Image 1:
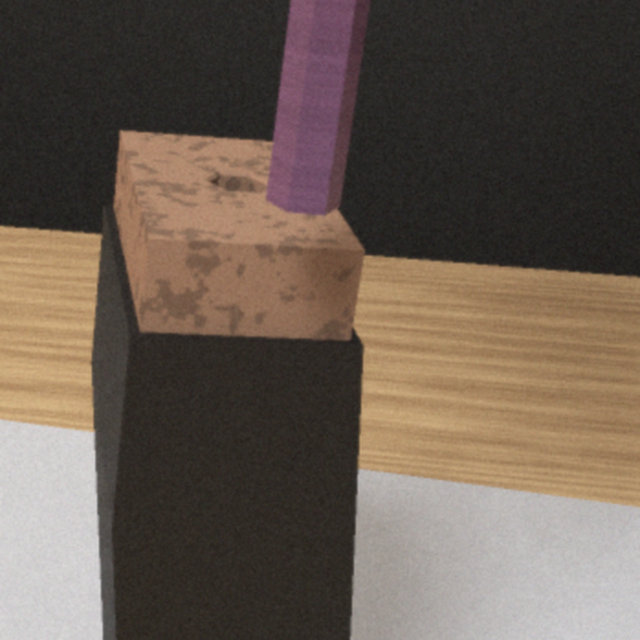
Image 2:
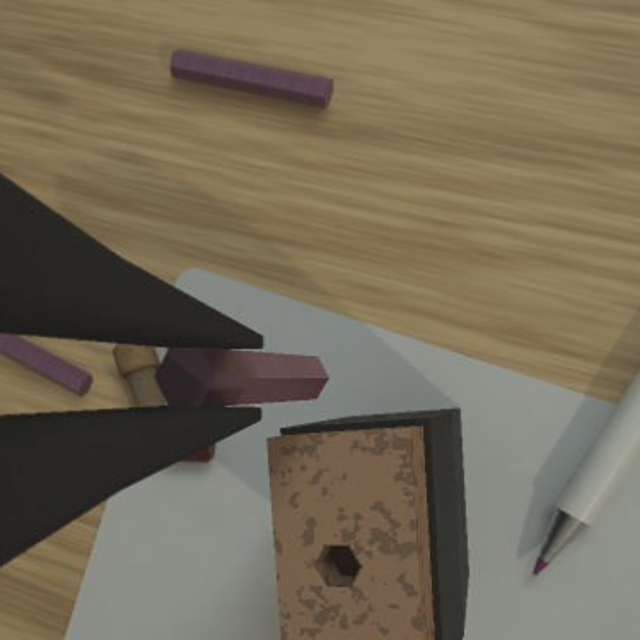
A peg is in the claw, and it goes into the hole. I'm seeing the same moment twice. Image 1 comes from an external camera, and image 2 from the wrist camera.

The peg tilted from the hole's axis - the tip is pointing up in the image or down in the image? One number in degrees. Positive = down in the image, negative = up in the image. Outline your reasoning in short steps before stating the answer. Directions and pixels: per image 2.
Tip at (305, 377)
50 mm back along its center line: (218, 377)
If it were straight, that would be at (217, 376)
The difference has a component of 1.5 px down in the image
At about 5.83 px/mm, that's 1.5 / 5.83 = 0.3 mm
Its rear end leans asin(0.3 / 50) = 0° that way
Answer: 0

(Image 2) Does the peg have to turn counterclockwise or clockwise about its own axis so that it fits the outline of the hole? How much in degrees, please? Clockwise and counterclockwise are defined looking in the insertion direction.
6 degrees counterclockwise
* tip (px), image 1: (302, 203)
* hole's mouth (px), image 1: (239, 182)
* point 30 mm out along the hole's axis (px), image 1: (259, 13)
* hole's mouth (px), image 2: (336, 567)
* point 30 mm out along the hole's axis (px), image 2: (297, 594)
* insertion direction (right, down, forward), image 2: [0.41, -0.11, 0.90]
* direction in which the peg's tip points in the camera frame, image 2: [0.41, -0.12, 0.90]
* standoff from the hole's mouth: 11.5 mm
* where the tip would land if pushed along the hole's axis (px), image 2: (320, 378)
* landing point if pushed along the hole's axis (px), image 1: (292, 277)

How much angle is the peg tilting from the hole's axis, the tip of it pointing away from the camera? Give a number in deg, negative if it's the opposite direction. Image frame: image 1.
0
